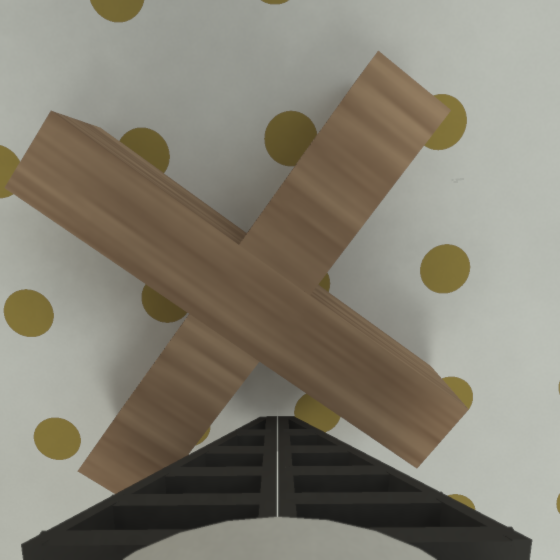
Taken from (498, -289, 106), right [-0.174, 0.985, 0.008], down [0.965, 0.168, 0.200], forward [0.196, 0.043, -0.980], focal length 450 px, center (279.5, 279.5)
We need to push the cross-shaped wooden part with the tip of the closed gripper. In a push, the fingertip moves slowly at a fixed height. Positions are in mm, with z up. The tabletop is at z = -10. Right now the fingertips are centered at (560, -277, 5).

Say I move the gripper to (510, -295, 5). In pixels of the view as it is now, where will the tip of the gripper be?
(237, 236)

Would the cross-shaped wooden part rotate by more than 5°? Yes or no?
No

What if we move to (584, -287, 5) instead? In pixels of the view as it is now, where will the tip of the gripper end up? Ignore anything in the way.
(224, 525)

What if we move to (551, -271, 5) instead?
(309, 420)

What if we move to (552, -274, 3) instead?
(296, 419)
